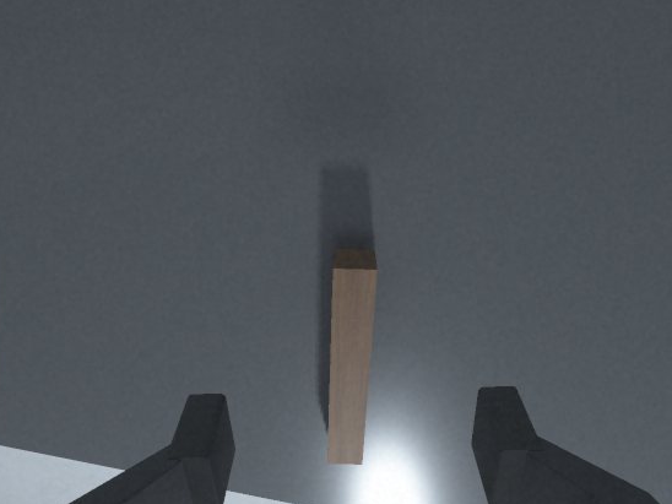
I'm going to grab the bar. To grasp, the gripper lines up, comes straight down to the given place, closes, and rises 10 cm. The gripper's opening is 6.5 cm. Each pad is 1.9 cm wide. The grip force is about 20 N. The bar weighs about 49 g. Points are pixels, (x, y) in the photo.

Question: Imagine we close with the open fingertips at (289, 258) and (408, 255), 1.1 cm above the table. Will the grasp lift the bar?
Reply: Yes
